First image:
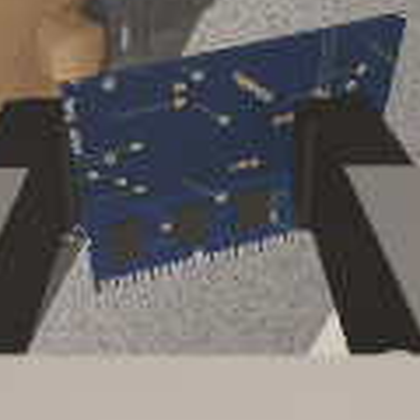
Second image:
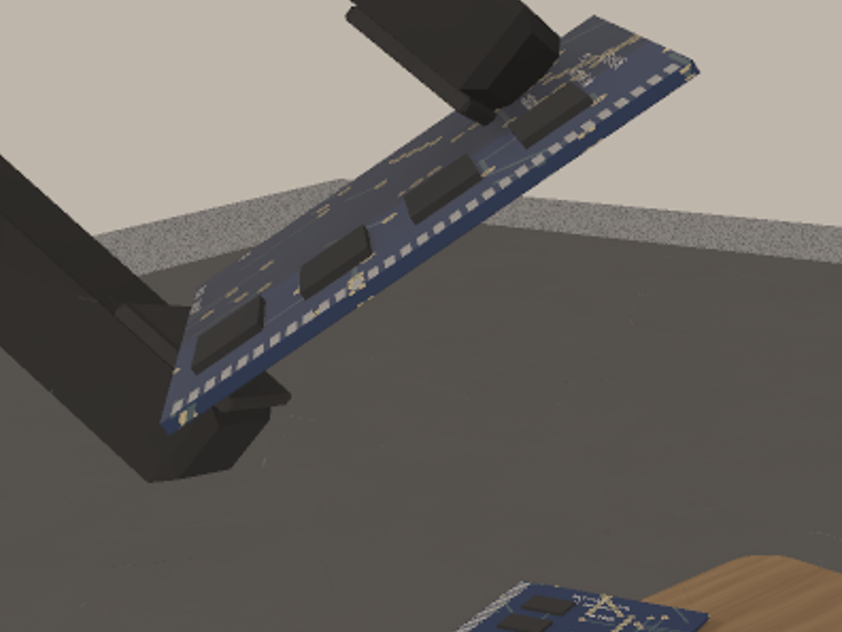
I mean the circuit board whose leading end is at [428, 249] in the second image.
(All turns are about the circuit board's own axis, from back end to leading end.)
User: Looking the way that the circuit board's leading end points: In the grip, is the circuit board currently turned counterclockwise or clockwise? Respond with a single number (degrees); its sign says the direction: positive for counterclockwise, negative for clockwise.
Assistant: +17.3
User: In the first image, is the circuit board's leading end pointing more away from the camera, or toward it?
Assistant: away
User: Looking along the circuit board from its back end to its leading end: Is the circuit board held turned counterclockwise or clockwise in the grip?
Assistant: counterclockwise
